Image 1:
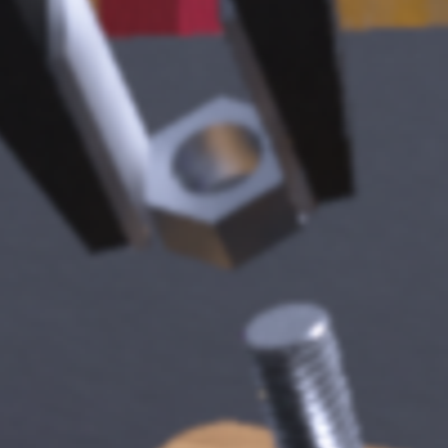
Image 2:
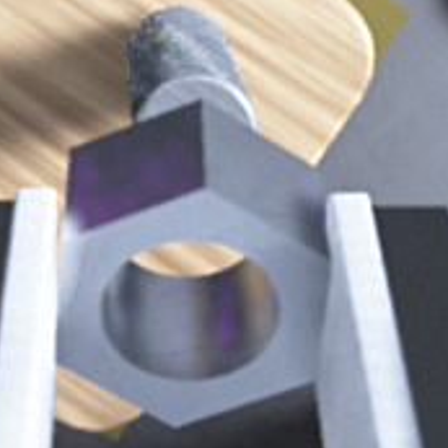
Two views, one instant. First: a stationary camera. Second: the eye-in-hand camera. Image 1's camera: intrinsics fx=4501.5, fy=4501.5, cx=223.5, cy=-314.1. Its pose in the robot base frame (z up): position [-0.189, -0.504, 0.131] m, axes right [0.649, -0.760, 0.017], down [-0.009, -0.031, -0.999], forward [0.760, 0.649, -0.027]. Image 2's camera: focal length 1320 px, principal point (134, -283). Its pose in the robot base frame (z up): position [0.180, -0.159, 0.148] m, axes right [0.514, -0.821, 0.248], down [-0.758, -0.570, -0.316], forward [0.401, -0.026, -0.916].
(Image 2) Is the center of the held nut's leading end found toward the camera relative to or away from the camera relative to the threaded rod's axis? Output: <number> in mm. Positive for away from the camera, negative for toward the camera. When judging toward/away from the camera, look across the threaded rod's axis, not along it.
-0.5
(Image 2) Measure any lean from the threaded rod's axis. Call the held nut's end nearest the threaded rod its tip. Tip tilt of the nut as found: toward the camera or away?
As found, the tip is tilted 19.8° toward the camera.
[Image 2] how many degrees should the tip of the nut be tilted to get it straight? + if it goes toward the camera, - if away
-19.8°
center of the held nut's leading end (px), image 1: (237, 209)
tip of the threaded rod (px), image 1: (285, 325)
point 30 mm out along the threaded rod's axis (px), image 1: (220, 88)
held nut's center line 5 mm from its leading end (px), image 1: (225, 179)
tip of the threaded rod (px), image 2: (196, 138)
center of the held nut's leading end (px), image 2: (186, 212)
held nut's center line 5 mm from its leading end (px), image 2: (188, 269)
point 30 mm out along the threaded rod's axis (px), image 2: (236, 319)
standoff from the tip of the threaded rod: 15.1 mm
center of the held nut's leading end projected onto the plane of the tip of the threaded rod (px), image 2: (173, 136)
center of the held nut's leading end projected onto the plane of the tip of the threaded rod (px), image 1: (270, 327)
